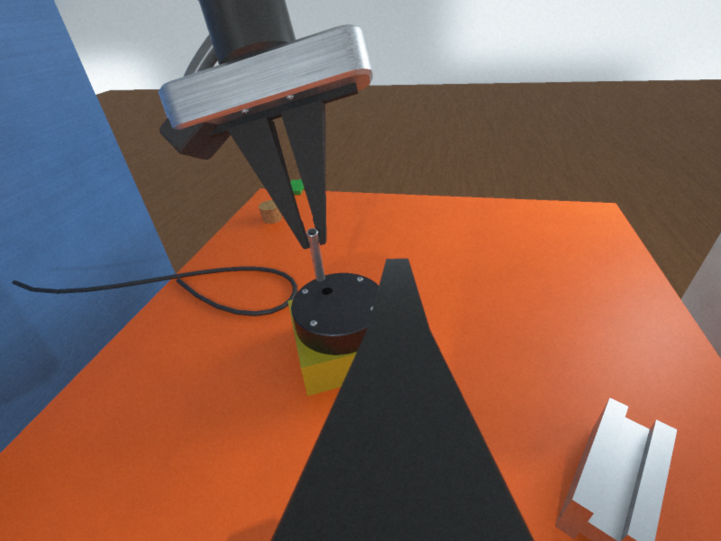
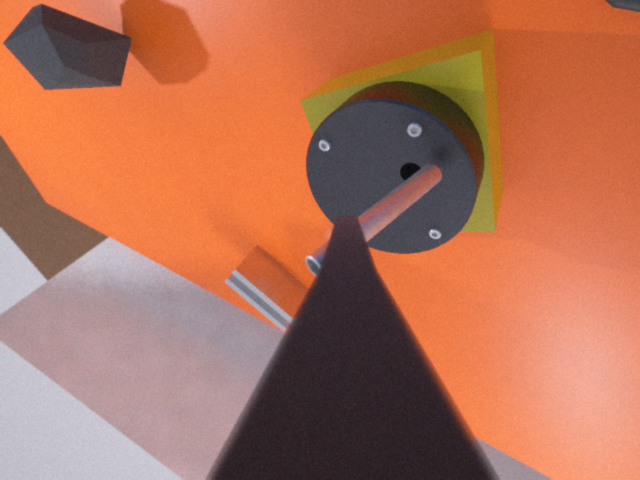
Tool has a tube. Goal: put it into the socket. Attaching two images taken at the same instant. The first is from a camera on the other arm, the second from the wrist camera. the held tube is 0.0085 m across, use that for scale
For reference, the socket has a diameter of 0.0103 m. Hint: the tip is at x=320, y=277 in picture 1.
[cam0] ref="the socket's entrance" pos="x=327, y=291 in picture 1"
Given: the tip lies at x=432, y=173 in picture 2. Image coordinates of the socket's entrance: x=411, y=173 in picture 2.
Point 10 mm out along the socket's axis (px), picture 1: x=325, y=282
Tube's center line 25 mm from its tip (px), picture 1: x=317, y=262
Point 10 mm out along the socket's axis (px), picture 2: x=404, y=184
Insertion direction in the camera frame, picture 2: [0.47, -0.62, 0.63]
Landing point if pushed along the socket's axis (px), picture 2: x=436, y=164
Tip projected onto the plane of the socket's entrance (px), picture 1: x=321, y=284
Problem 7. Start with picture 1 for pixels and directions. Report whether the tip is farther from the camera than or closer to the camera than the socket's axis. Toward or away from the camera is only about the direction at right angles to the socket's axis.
Farther
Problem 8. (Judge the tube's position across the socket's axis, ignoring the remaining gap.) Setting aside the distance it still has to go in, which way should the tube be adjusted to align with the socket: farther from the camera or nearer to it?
Nearer
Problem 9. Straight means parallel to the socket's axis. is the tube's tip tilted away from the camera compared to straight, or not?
yes
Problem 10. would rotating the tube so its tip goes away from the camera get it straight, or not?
no
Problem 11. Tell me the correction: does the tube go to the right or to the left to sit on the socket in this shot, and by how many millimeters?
To the right, 4.1 millimeters
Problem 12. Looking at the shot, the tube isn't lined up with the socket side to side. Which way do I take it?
Right
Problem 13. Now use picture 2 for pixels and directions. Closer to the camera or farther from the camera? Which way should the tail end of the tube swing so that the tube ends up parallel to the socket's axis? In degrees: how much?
8.7° closer
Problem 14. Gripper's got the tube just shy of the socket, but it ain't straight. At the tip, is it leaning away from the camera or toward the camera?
Toward
